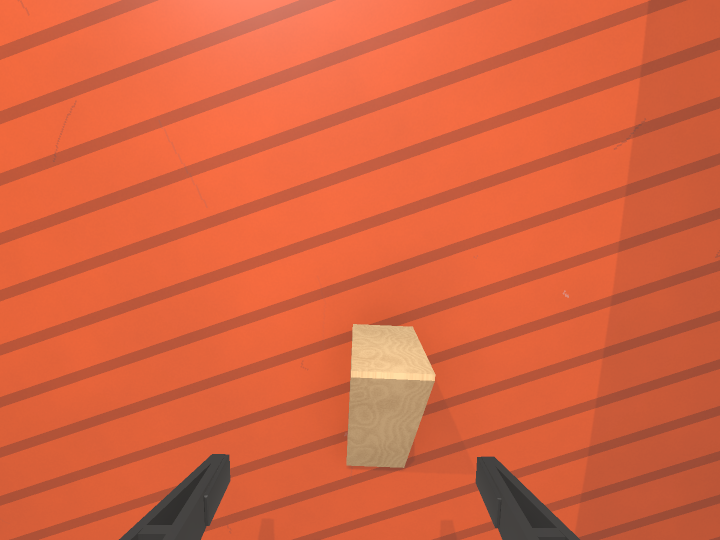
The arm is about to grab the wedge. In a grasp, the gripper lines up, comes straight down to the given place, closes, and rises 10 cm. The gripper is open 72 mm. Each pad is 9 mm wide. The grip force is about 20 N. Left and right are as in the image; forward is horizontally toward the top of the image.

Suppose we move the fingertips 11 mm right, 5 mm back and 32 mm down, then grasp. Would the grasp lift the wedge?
Yes.

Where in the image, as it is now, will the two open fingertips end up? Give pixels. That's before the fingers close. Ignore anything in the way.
(287, 426) and (479, 427)

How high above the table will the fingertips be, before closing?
23 mm

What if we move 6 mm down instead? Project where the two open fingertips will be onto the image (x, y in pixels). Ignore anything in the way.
(236, 454) and (470, 456)

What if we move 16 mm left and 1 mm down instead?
(177, 466) and (422, 468)
